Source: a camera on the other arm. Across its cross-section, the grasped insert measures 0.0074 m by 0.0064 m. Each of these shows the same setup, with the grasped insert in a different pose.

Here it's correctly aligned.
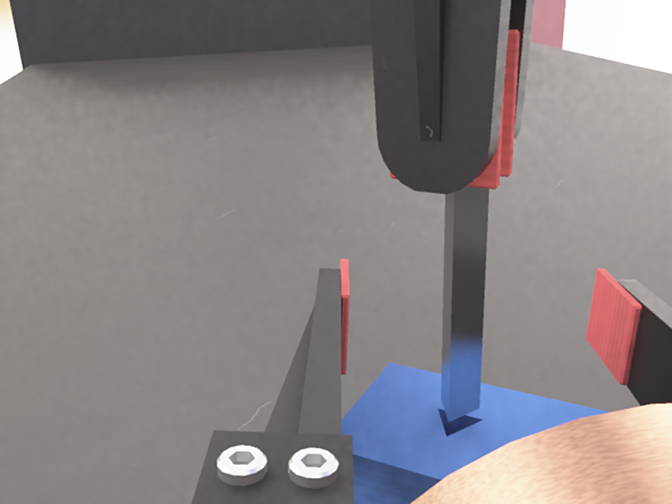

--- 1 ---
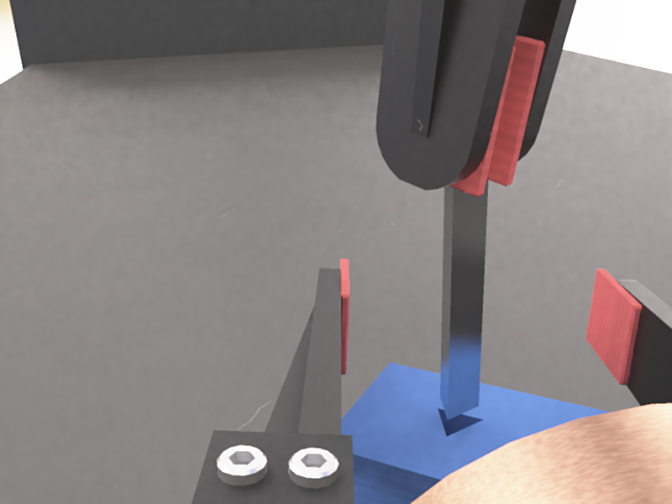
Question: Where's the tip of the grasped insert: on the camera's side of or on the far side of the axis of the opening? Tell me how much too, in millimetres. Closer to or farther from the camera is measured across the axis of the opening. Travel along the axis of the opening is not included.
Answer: Far side, 0.1 mm

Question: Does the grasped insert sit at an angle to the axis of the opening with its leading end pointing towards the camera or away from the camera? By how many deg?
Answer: 0°

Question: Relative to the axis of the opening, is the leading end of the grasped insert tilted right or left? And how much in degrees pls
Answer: 0°

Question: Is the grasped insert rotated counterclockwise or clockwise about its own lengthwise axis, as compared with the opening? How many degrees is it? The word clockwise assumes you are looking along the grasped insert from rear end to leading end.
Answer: 0°

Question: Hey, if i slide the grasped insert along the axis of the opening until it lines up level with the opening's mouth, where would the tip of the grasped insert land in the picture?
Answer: (455, 420)

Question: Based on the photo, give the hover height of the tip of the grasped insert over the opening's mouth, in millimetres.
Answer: 2.9 mm
